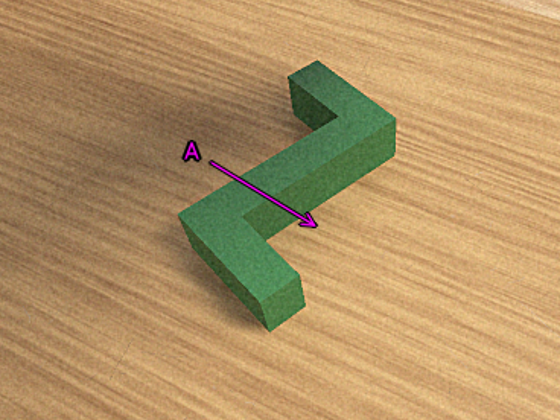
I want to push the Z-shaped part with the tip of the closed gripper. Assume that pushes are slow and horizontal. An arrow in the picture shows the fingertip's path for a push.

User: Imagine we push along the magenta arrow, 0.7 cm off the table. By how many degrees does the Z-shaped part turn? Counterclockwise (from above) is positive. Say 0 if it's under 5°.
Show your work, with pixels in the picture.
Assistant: The push goes from [211, 162] to [314, 225].
In the picture, it goes mostly right.
The center of mass is at [296, 182].
The push's line passes below the center of mass.
Pushing right, below the center of mass, turns it counterclockwise.
Answer: 45
